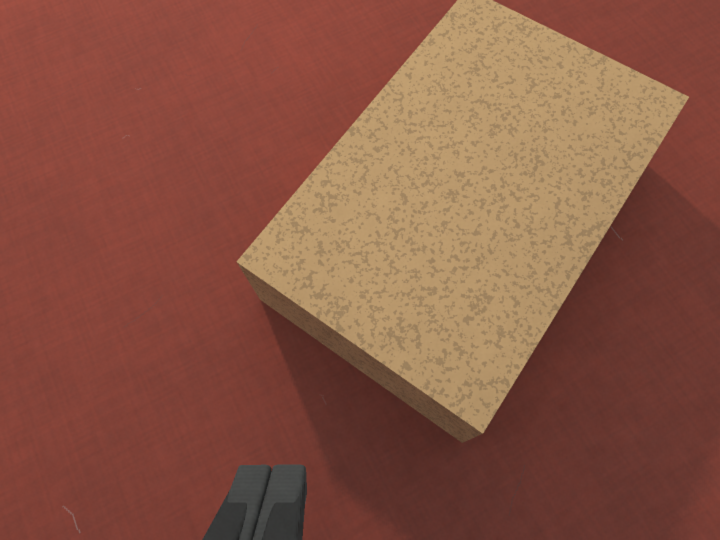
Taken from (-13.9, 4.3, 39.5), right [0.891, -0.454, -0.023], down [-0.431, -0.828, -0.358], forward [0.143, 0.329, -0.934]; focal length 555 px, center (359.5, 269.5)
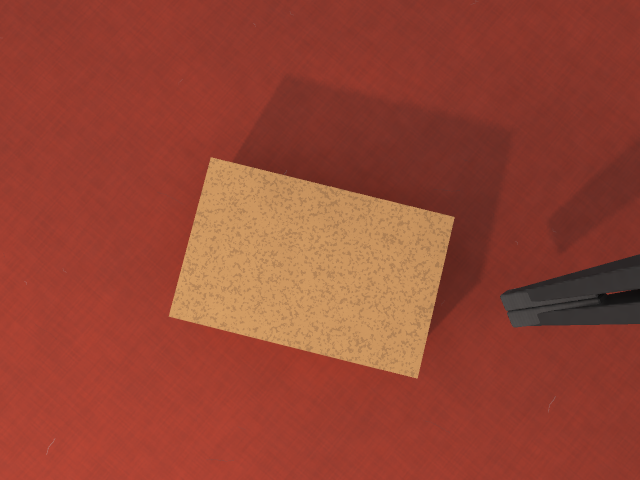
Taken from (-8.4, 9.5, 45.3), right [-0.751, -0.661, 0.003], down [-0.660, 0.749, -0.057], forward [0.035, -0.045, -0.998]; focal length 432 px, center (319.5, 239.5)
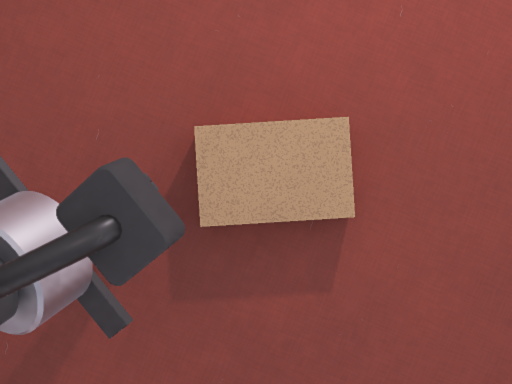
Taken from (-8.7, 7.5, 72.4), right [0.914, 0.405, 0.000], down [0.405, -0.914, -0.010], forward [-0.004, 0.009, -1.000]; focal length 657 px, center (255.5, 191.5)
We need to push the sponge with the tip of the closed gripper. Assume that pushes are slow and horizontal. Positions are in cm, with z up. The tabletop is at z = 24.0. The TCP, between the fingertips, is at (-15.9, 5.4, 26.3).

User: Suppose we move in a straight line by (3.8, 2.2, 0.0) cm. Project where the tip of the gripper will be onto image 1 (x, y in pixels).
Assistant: (378, 318)

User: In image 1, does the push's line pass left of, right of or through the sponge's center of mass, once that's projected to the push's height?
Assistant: Through it

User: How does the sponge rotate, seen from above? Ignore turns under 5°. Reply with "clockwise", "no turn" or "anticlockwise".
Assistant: no turn

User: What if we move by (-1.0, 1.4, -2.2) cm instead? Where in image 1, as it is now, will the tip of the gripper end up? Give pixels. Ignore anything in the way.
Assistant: (232, 447)

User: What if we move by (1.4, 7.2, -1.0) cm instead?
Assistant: (223, 215)

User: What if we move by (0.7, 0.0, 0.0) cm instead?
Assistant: (302, 463)

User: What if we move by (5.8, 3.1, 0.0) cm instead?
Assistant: (430, 255)
